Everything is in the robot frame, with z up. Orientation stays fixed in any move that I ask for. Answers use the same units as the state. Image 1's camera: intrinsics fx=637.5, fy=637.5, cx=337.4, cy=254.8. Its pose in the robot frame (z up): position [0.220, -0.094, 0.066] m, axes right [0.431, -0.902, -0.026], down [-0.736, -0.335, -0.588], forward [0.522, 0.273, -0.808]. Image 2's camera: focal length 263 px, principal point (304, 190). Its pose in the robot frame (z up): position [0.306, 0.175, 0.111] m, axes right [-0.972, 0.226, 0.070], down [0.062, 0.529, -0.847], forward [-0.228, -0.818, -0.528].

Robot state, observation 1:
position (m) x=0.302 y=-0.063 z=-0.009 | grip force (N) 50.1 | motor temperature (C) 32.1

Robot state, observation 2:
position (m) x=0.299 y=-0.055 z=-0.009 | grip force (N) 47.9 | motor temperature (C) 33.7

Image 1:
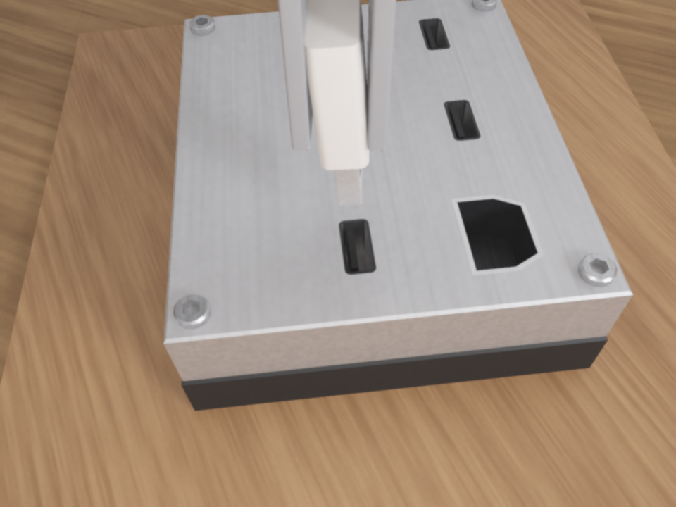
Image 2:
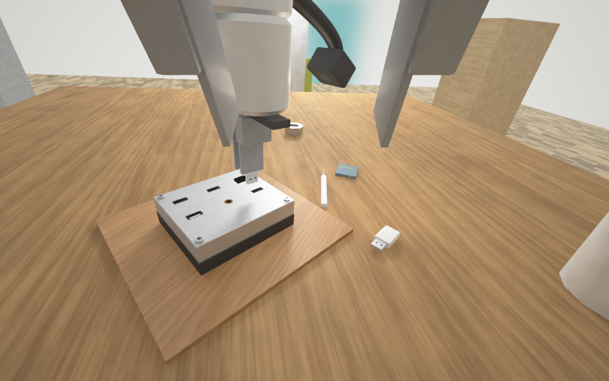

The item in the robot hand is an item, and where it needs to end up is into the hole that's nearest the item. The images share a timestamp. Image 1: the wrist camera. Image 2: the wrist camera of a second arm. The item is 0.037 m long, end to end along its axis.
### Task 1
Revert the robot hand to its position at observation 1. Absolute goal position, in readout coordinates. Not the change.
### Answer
x=0.302 y=-0.063 z=-0.009
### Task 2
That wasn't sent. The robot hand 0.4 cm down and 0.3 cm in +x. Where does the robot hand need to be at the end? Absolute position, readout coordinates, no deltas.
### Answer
x=0.302 y=-0.055 z=-0.013
